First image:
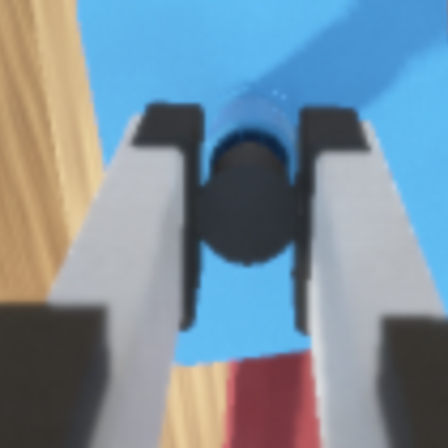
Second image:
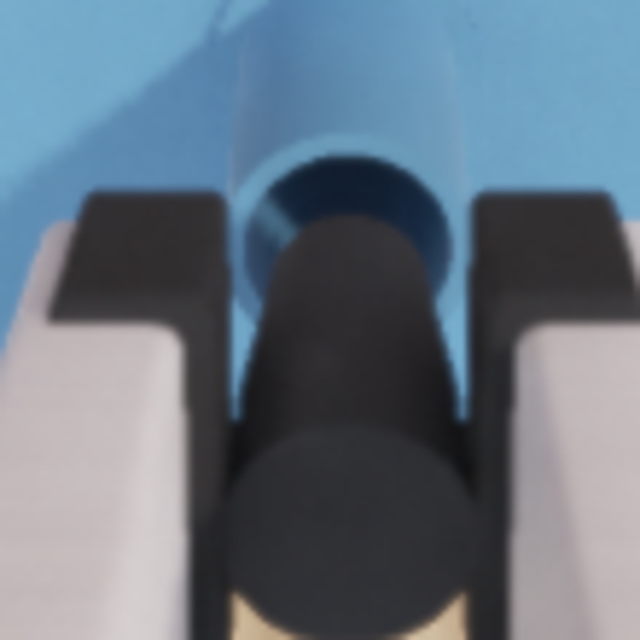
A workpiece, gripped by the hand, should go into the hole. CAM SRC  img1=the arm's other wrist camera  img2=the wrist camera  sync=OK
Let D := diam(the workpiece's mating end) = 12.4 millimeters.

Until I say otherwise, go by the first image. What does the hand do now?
It's lined up and straight, so slide it straight in.
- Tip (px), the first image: [249, 173]
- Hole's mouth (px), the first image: [249, 167]
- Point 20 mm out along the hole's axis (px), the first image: [248, 192]
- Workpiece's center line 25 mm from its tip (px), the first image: [248, 207]
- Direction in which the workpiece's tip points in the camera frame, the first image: [0.05, -0.22, 0.97]
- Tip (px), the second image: [349, 287]
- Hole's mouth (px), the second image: [348, 251]
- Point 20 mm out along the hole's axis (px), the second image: [349, 400]
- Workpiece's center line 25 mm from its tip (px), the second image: [349, 492]
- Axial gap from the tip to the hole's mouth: 5.3 mm
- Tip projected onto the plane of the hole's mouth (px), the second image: [348, 251]
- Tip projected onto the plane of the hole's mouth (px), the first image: [249, 167]
